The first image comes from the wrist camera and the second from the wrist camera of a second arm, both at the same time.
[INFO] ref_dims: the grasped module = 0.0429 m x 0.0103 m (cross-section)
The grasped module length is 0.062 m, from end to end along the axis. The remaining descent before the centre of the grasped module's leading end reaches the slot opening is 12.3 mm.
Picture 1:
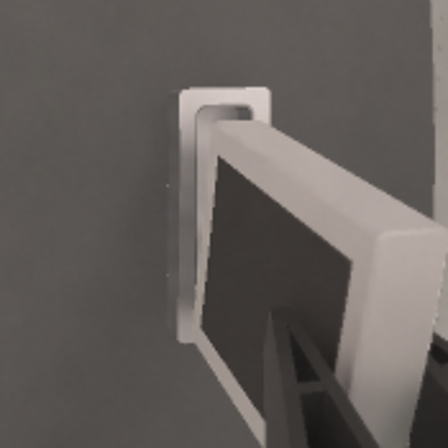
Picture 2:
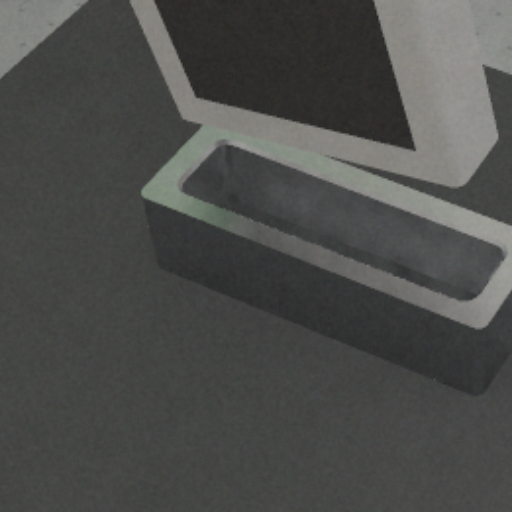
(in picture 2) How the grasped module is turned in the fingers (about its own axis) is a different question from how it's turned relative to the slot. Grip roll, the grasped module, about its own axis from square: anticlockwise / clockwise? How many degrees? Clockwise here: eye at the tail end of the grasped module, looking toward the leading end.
Clockwise, 3°
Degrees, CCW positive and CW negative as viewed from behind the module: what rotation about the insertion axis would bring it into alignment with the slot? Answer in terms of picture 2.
2°
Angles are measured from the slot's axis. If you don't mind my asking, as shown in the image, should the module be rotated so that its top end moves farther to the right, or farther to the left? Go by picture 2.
Its top end should move 12° farther to the right.
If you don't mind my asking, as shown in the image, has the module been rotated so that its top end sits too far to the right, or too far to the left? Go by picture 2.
Its top end sits 12° too far to the left.
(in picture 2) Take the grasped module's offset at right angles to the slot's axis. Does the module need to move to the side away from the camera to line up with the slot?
No
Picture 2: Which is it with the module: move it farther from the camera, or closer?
Move it closer to the camera, 2.8 mm.
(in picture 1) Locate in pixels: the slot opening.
x=225, y=217
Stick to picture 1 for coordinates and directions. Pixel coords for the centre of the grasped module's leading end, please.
x=228, y=234
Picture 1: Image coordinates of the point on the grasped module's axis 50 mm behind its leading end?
x=344, y=353
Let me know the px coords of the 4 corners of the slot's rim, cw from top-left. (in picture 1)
x=198, y=107, x=252, y=106, x=250, y=322, x=196, y=325
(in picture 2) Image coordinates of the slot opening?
x=340, y=216
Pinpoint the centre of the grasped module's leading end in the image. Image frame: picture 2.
x=335, y=128
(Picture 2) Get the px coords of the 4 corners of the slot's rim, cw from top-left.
x=221, y=138, x=508, y=246, x=470, y=302, x=175, y=187
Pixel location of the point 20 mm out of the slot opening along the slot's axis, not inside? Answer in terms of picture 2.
x=330, y=92
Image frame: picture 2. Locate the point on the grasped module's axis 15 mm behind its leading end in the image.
x=301, y=27
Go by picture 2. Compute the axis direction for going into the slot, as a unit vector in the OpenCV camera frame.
[-0.04, 0.58, 0.82]
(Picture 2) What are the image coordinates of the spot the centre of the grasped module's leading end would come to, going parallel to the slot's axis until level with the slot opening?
x=340, y=202
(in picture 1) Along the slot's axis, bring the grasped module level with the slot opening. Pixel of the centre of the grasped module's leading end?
x=213, y=224
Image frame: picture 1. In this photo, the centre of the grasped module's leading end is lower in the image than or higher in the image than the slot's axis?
Lower
